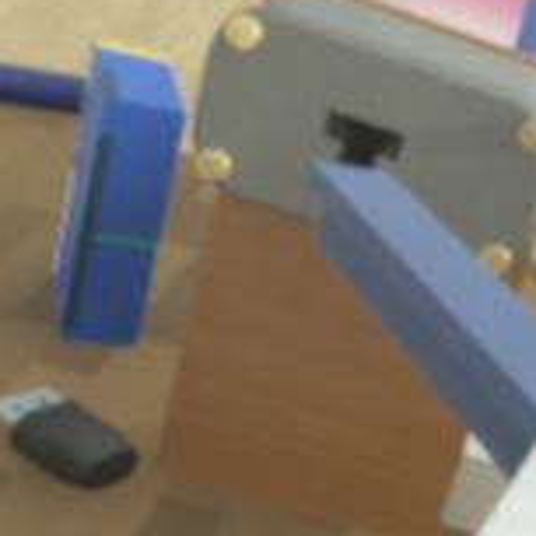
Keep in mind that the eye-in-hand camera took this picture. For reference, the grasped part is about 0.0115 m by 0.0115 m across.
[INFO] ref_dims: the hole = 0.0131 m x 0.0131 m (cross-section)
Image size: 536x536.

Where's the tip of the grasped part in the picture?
(341, 205)
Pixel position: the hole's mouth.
(356, 157)
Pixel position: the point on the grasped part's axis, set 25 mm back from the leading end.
(409, 281)
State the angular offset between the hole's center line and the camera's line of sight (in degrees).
19
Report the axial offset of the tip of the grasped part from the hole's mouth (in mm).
35.3
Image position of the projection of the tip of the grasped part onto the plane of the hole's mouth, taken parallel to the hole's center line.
(391, 148)
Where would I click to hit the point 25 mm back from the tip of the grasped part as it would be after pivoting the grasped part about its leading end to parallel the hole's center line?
(289, 262)
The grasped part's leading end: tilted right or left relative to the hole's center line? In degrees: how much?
31° left
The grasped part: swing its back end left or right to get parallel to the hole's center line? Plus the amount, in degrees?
31° left
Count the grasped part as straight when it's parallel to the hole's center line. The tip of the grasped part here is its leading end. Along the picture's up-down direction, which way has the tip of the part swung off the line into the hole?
Upward
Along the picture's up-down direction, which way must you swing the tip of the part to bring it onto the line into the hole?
Downward
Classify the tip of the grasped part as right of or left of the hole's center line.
Right
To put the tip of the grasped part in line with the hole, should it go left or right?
Left
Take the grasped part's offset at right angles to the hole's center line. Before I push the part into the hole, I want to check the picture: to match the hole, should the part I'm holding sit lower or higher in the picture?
lower
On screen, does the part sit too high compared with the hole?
Yes
